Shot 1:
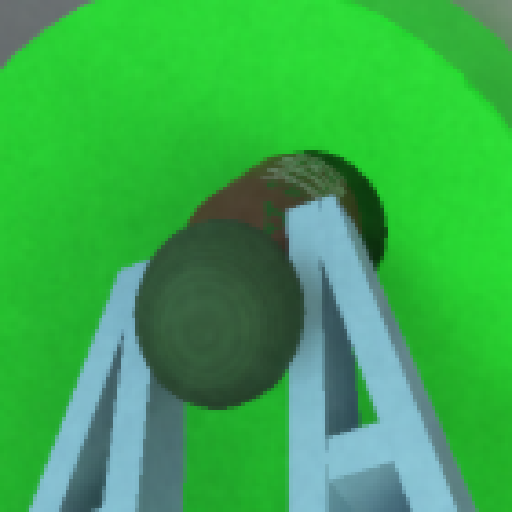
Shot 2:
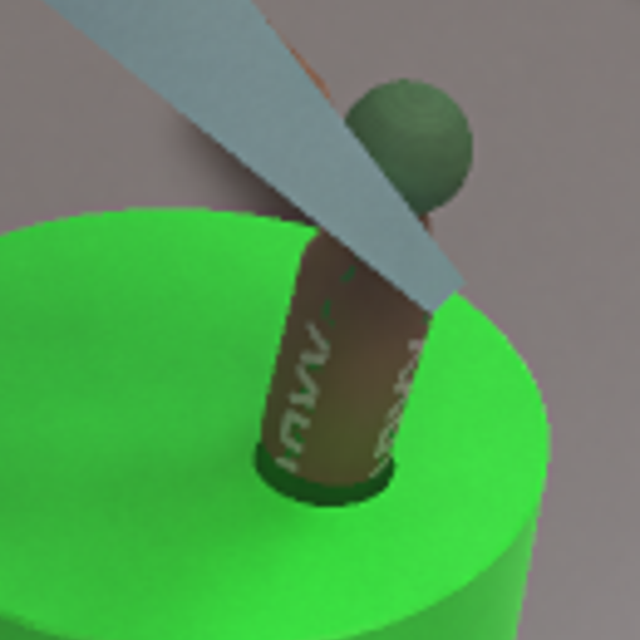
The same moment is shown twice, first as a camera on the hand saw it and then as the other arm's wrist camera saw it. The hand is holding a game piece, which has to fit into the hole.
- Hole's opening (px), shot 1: (316, 225)
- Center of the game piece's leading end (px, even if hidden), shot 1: (293, 225)
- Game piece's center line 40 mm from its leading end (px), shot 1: (202, 330)
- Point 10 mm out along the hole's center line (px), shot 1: (286, 256)
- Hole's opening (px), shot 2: (324, 461)
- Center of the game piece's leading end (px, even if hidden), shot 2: (325, 439)
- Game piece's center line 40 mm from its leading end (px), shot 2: (419, 96)
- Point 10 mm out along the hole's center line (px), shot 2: (333, 374)
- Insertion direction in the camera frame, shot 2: [-0.11, 0.79, 0.60]
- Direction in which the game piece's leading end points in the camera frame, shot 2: [-0.23, 0.70, 0.67]
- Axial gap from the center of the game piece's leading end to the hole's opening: 1.1 mm
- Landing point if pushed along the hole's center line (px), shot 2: (324, 448)
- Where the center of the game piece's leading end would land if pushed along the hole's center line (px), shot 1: (296, 222)
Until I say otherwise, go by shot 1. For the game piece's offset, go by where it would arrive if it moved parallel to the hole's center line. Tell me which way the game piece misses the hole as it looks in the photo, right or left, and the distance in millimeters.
Left, 1.9 millimeters
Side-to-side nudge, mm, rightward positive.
1.9 mm
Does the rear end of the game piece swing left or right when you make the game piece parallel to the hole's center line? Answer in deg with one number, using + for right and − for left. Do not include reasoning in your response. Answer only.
-7.2
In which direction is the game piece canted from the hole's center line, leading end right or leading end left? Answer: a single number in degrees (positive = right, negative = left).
-7.2
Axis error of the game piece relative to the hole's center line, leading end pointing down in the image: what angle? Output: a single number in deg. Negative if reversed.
5.7
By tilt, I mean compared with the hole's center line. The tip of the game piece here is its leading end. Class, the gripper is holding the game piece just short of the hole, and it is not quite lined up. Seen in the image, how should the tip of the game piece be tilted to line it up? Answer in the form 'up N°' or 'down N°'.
up 5.7°
